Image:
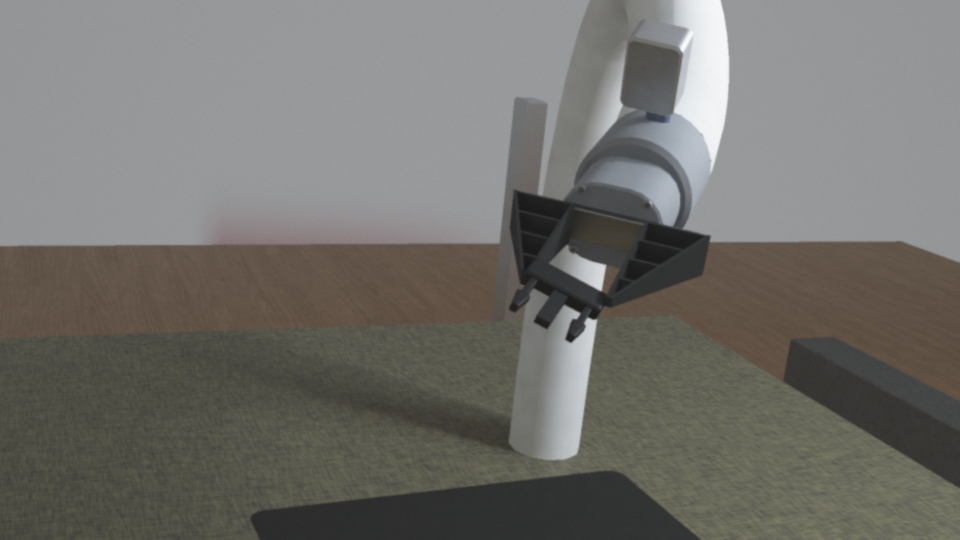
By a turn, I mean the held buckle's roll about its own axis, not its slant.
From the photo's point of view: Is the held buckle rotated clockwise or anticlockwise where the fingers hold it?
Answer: Clockwise
